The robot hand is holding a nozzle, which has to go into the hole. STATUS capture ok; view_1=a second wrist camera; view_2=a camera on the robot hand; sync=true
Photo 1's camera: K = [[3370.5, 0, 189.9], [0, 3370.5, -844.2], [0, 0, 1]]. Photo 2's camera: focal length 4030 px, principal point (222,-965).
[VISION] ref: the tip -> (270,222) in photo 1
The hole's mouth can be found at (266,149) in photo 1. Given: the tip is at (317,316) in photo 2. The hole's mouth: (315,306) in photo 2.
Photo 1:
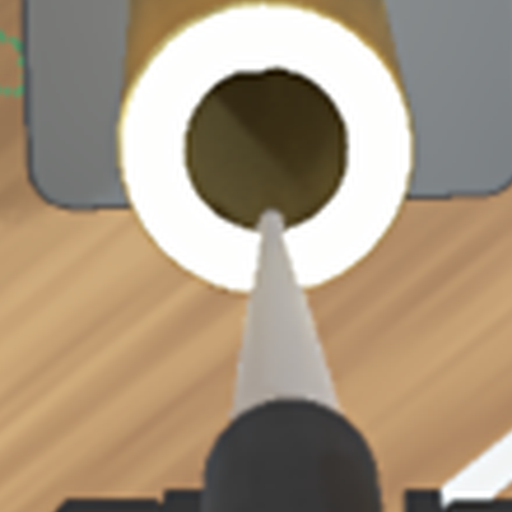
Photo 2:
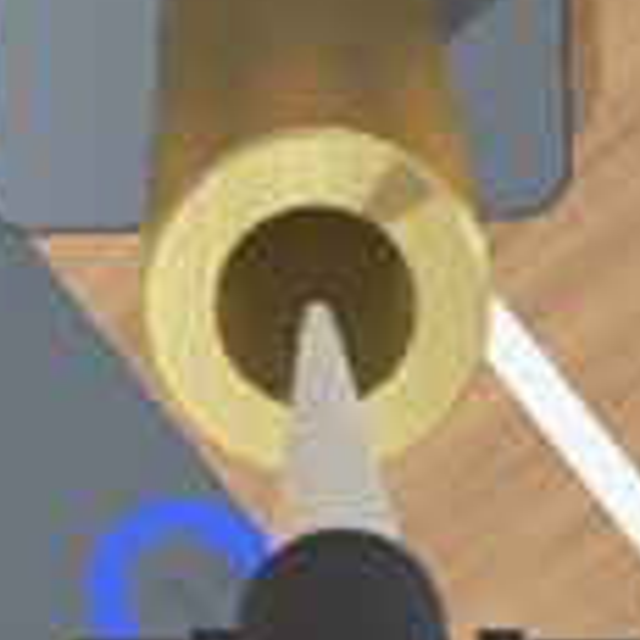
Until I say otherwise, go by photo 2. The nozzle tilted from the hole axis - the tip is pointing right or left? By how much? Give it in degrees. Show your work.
Tip at (317,316)
30 mm back along its center line: (337,582)
If it were straight, that would be at (337,582)
The difference has a component of 0.0 px right
At about 27.89 px/mm, that's 0.0 / 27.89 = 0.0 mm
Its tail end leans asin(0.0 / 30) = 0° that way
Answer: 0°
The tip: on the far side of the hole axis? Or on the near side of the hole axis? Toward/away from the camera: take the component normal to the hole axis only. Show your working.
Photo 2: tip at (317,316), hole at (315,306)
Photo 1: tip at (270,222), hole at (266,149)
Let g be the gap along the axis, d the offset away from photo 2's camera, and s the offset to the right in photo 2
s ≈ 0.1 mm
In photo 2 it looks 0.4 mm out along the axis: 0.3 g + 0.95 d = 0.4
In photo 1 it looks 3.6 mm out along the axis: 0.28 g - 0.96 d = 3.6
Solving: g = 6.9 mm, d = -1.7 mm
Answer: Near side
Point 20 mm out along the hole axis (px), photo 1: (275,272)
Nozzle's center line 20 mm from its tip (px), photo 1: (281,360)
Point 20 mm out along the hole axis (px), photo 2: (327,464)
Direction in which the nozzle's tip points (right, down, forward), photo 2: [0.00, 0.00, 1.00]
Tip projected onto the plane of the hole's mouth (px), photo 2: (314,267)
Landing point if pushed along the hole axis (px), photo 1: (267,182)
